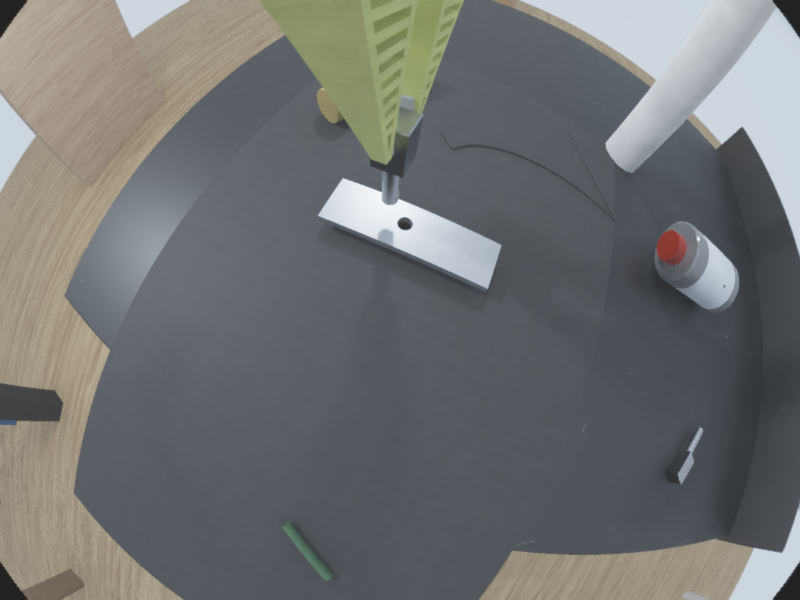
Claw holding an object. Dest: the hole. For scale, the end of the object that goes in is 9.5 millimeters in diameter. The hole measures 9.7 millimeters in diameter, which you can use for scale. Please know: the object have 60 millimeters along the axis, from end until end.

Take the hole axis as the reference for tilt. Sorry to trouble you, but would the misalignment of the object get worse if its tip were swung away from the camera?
Yes
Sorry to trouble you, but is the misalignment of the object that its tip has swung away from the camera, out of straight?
Yes
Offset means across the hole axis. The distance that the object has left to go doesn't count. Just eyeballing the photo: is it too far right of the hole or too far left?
It's too far left.
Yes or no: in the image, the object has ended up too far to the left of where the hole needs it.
Yes
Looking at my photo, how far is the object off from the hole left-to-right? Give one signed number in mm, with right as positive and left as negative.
-11 mm
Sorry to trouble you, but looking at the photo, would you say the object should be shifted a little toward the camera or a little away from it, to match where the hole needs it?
toward
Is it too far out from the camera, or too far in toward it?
Too far out from the camera, 4 mm.
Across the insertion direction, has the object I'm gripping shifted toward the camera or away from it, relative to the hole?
It has shifted away from the camera.
